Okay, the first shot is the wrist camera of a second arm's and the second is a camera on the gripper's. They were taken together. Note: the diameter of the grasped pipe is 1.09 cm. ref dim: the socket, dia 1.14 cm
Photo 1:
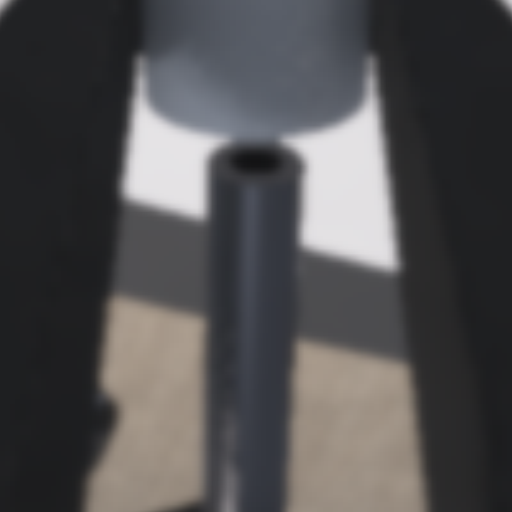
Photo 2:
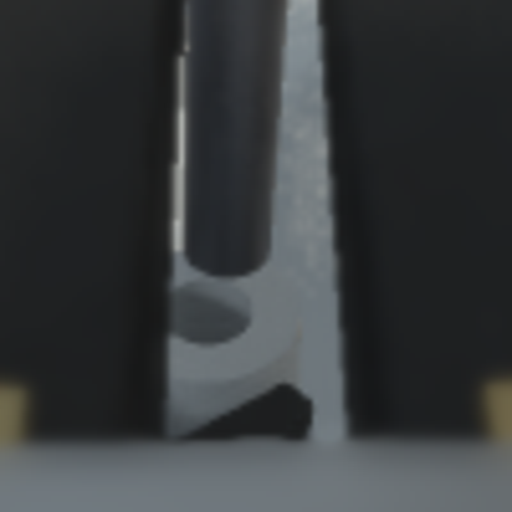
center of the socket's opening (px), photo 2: (208, 311)
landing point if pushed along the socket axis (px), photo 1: (256, 81)
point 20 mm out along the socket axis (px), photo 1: (255, 260)
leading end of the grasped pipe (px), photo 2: (226, 247)
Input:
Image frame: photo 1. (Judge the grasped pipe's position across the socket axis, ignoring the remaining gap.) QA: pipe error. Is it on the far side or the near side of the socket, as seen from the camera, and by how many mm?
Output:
Far side, 3.3 mm
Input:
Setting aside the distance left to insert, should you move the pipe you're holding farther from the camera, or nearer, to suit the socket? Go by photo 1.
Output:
Nearer
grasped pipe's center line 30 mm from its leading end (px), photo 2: (235, 54)
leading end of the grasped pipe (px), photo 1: (256, 161)
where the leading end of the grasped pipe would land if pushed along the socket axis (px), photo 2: (227, 298)
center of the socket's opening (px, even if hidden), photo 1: (255, 93)
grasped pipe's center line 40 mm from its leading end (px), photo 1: (246, 446)
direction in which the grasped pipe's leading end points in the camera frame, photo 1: [0.03, -0.93, -0.38]
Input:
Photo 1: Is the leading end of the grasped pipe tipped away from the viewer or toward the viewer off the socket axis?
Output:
toward
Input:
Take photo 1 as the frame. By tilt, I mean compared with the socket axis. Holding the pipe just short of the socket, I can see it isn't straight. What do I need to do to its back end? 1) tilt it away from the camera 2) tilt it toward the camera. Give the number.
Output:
2
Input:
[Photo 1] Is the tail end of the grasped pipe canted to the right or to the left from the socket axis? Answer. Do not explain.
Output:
left
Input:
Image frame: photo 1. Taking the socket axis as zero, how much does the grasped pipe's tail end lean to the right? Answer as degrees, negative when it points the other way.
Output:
-2
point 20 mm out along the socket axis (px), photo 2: (203, 197)
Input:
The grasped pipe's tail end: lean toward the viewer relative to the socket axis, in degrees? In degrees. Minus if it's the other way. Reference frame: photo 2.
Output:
0
